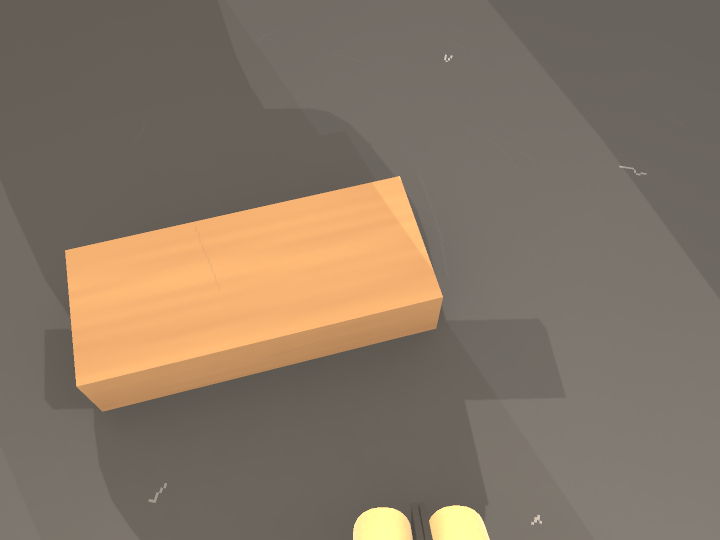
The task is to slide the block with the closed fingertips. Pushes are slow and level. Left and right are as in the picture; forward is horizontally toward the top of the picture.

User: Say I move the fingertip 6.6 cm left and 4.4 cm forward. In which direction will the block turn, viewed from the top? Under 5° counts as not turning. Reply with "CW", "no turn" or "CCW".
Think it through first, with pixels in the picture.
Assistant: The push goes from (418, 526) to (87, 301).
In the picture, it goes mostly left.
The center of mass is at (255, 290).
The push's line passes below the center of mass.
Pushing left, below the center of mass, turns it clockwise.
Answer: CW

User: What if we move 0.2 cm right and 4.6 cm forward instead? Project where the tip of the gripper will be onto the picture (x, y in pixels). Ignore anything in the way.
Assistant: (421, 292)
